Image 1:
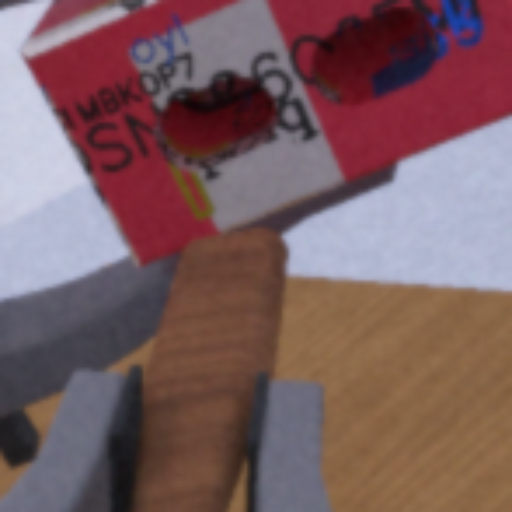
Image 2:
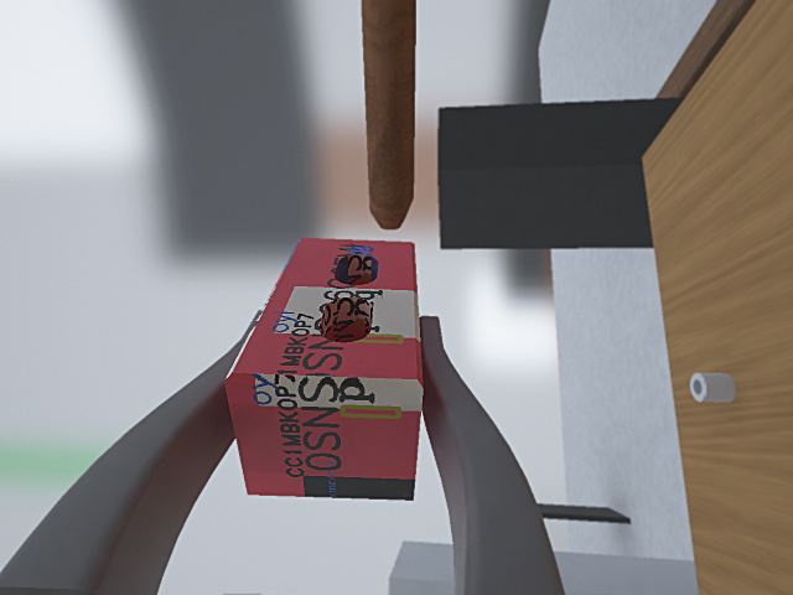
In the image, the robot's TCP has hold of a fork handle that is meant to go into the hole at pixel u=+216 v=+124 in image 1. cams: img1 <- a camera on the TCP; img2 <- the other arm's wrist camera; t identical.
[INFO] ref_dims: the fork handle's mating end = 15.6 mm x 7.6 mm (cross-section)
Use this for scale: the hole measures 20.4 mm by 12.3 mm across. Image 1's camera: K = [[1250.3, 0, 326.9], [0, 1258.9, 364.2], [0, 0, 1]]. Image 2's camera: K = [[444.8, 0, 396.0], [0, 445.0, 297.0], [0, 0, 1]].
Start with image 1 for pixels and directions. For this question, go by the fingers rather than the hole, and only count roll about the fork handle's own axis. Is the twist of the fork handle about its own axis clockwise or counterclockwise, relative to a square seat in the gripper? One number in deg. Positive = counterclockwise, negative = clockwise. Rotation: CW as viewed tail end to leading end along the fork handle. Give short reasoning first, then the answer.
Across its leading end, its midline runs from (205, 252) to (268, 241)
Square in the fingers, that would run from (204, 245) to (269, 248)
So it's rolled about 14° counterclockwise
So: 14
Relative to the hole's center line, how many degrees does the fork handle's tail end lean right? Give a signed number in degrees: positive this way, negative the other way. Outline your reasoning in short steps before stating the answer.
Leading end at (236, 246)
50 mm back along its center line: (198, 426)
If it were straight, that would be at (221, 436)
The difference has a component of 24.0 px left
At about 9.17 px/mm, that's 24.0 / 9.17 = 2.6 mm
Its tail end leans asin(2.6 / 50) = 3° that way, so its leading end points right
So: -3
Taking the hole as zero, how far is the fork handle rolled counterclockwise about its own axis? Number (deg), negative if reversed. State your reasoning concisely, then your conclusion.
Across its leading end, its midline runs from (205, 252) to (268, 241)
Matched to the hole, that would run from (207, 258) to (266, 235)
So it's rolled about 12° clockwise
So: -12
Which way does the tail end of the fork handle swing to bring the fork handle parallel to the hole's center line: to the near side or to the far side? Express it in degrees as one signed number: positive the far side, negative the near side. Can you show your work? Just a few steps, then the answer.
If it were straight, the fork handle would be seen about 24° from end-on
It's seen about 23° from end-on
Its tail end leans 24 - 23 = 1° to the near side, so its leading end points to the far side
So: 1
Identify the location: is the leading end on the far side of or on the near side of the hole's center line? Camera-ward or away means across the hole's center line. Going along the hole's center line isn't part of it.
far side
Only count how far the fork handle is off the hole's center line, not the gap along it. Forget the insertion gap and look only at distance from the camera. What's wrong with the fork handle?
Too far from the camera.
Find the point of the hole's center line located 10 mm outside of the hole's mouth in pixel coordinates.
(213, 146)
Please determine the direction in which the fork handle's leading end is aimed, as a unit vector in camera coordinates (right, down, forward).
[0.02, -0.47, 0.88]
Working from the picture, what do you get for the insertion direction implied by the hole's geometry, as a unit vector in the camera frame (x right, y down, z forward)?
[-0.03, -0.49, 0.87]
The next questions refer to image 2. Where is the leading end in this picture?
(392, 221)
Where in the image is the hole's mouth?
(347, 318)
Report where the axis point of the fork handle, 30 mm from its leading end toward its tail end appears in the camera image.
(390, 64)
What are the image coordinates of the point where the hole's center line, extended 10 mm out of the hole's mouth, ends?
(346, 281)
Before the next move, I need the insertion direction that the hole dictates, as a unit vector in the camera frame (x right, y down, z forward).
[-0.04, 0.87, 0.50]
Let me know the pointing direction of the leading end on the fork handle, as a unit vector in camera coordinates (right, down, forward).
[0.01, 0.85, 0.53]
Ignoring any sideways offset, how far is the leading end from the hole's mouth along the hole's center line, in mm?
25.2 mm
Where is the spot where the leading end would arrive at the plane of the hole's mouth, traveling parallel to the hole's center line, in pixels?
(389, 320)
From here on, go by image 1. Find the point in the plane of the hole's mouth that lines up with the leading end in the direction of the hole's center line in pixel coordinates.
(242, 182)
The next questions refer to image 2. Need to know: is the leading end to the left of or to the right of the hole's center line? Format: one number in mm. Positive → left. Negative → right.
-10.3
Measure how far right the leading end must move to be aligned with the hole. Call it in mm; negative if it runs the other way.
-10.3
